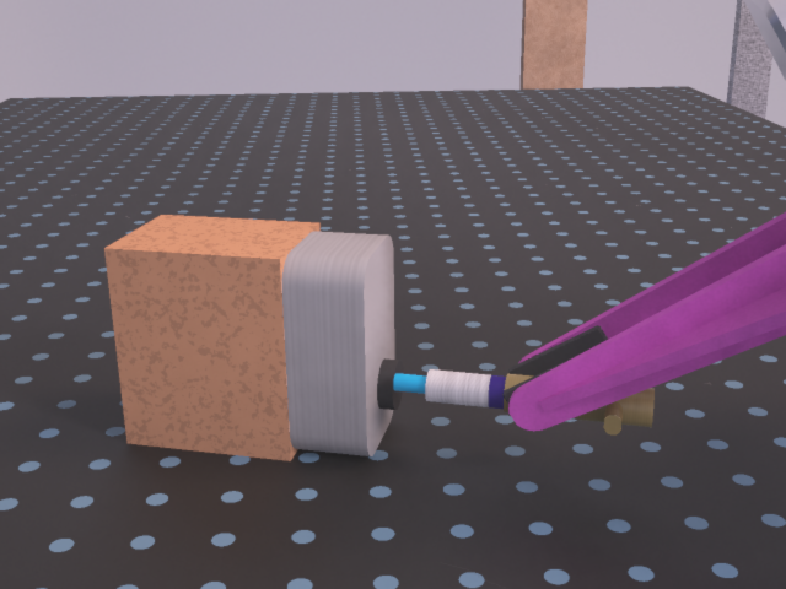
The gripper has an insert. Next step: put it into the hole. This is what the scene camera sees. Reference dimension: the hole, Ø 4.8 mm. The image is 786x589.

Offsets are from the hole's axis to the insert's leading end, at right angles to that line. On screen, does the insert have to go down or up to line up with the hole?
Down

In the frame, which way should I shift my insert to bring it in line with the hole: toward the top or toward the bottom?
bottom

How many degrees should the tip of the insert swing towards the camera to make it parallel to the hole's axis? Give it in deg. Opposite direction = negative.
1

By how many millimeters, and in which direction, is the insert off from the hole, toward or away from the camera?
9.6 mm toward the camera

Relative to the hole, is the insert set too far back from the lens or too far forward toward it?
Too far forward toward the lens, 9.6 mm.
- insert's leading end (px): (395, 381)
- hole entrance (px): (398, 385)
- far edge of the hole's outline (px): (400, 385)
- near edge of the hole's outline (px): (396, 384)
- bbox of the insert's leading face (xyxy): [393, 373, 397, 390]
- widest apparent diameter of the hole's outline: 18 px
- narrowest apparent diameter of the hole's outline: 4 px
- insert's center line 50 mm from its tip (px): (593, 401)
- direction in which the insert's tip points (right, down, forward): [-0.97, -0.08, 0.24]
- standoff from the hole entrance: 0.12 cm
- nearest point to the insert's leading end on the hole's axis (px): (402, 385)
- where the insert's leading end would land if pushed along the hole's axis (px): (390, 381)
